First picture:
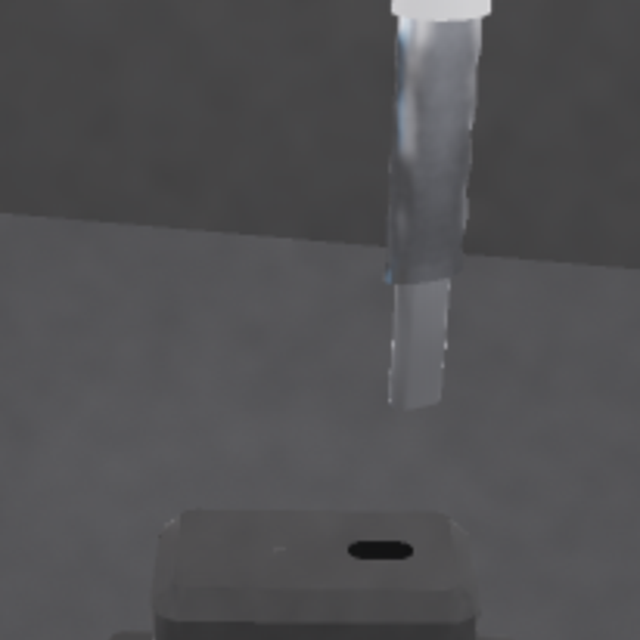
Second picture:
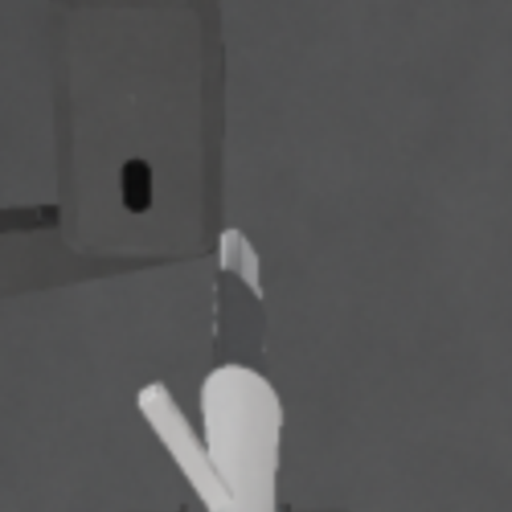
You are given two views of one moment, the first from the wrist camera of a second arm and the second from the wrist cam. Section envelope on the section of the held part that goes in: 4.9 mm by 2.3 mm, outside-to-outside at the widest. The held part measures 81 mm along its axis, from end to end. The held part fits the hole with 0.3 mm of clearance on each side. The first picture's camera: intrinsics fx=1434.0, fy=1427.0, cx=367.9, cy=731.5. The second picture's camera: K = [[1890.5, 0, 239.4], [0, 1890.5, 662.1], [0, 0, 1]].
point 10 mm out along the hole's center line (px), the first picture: (385, 444)
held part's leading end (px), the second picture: (239, 250)

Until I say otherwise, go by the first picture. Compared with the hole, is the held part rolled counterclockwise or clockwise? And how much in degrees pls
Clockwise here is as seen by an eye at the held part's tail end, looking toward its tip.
counterclockwise, 29.5 degrees

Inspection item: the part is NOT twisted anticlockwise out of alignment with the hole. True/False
False
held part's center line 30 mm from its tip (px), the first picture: (439, 27)
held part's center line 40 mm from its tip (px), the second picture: (242, 461)
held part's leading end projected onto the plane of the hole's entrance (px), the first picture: (409, 491)
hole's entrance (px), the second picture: (136, 185)

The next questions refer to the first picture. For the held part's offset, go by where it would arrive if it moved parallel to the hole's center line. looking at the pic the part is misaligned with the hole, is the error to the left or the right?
to the right
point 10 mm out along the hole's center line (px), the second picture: (132, 226)
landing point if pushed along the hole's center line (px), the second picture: (238, 214)
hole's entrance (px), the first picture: (380, 550)

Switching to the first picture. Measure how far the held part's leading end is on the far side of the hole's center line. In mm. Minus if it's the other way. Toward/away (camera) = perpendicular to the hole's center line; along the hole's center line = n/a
10
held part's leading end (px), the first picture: (415, 401)

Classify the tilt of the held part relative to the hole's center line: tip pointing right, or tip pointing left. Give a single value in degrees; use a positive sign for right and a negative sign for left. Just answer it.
-0.3
